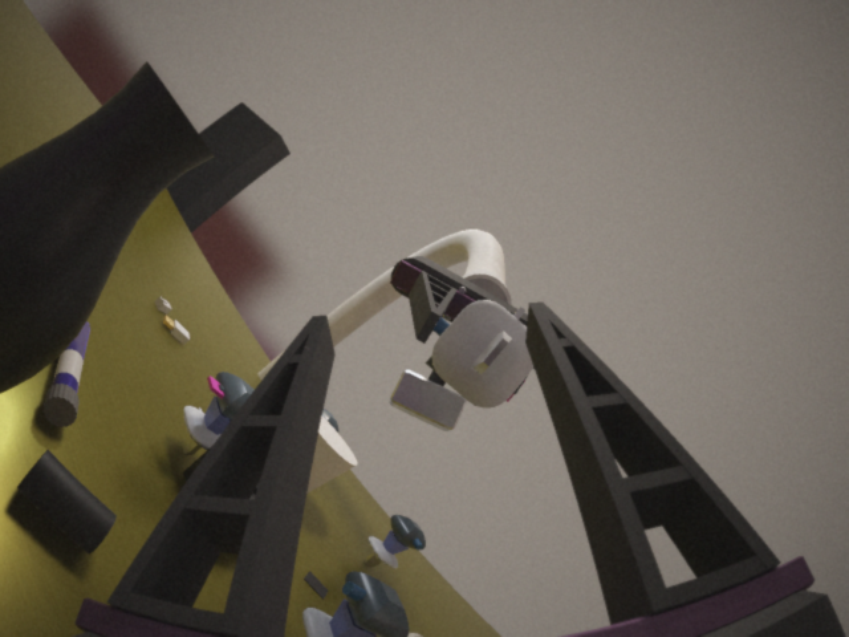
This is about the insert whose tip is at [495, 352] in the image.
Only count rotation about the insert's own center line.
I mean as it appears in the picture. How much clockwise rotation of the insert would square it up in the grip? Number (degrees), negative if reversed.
-11
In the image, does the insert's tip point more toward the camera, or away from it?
Toward
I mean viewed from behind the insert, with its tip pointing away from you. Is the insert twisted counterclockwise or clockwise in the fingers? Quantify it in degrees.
Counterclockwise, 11°
